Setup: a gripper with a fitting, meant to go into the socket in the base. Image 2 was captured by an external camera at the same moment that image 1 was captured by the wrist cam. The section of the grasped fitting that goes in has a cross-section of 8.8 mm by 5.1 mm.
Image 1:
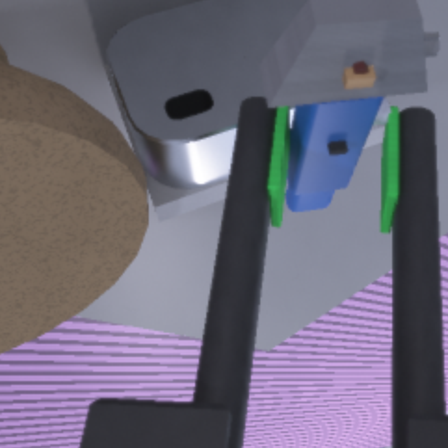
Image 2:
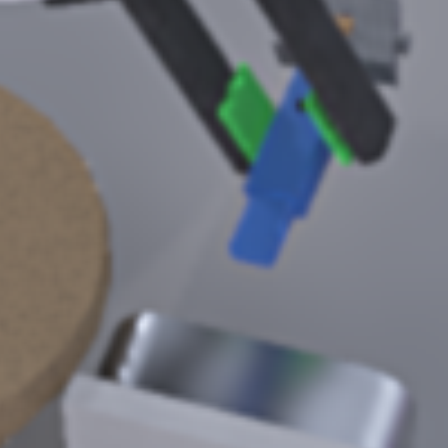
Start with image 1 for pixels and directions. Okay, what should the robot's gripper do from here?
Swing the fitting's back end 6.2° left and 7.2° away from the camera, pivoting on its leading end. Roll it 11.4° counterclockwise, as seen from its back end. Shift the fitting 22 mm left and 28 mm away from the camera. Then guide it straight in.

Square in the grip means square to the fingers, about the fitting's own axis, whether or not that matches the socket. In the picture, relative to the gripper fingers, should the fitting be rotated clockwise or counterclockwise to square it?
It should be rotated clockwise.

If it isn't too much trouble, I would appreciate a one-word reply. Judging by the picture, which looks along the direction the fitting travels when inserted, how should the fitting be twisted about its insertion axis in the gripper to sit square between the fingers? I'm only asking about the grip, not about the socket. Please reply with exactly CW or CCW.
CW

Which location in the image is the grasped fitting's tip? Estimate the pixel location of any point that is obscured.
(307, 199)

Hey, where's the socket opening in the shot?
(189, 104)

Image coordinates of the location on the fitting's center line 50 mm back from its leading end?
(353, 50)

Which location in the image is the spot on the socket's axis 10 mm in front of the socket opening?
(182, 74)

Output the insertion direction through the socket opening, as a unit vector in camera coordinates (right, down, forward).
[-0.06, 0.58, 0.81]

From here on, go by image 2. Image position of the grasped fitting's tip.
(250, 257)

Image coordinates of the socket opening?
(178, 344)

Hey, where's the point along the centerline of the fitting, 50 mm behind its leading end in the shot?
(347, 34)

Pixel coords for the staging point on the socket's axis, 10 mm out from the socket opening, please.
(194, 303)

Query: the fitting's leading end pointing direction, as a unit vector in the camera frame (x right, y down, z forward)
[-0.37, 0.84, -0.39]

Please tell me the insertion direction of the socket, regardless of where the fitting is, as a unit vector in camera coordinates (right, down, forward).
[-0.31, 0.79, -0.53]

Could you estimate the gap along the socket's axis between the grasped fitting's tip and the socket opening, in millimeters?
1 mm

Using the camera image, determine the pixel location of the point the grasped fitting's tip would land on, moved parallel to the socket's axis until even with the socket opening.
(248, 261)

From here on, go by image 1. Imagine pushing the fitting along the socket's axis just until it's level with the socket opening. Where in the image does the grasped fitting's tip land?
(307, 201)

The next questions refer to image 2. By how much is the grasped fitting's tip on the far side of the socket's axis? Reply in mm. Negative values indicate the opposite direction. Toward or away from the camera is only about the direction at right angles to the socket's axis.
-35

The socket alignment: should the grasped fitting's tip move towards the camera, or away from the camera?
Away
